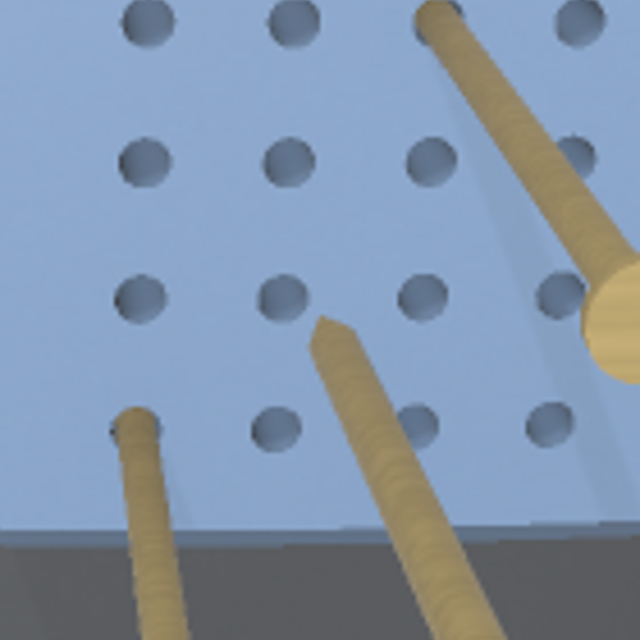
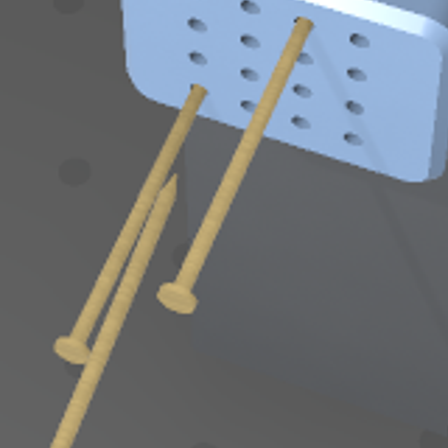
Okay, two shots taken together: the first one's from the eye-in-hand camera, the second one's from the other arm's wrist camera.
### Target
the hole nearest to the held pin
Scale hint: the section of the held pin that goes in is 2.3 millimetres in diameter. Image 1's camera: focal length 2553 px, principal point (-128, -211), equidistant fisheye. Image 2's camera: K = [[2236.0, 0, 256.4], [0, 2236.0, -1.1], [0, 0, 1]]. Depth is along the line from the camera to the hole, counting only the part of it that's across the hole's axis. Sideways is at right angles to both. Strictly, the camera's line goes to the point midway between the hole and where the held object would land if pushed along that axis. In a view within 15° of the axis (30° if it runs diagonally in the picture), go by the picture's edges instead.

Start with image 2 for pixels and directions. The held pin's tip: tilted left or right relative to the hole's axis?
Left
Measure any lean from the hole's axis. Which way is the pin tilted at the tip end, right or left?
Left
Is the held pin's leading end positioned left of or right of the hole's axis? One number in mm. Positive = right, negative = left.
-1.3
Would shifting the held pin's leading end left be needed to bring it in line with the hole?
No
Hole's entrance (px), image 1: (289, 163)
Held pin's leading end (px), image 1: (321, 319)
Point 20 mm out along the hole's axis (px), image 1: (336, 283)
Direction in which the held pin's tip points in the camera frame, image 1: [0.00, -0.16, 0.99]
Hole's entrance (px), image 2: (250, 41)
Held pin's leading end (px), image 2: (176, 174)
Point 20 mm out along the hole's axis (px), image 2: (198, 150)
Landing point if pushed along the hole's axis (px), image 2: (241, 39)
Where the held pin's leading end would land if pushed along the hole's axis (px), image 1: (265, 163)
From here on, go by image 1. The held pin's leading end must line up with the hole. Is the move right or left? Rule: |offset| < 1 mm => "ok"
Right
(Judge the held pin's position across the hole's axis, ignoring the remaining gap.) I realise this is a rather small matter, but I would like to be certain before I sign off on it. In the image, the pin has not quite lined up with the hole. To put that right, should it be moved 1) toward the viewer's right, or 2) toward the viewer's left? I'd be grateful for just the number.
1
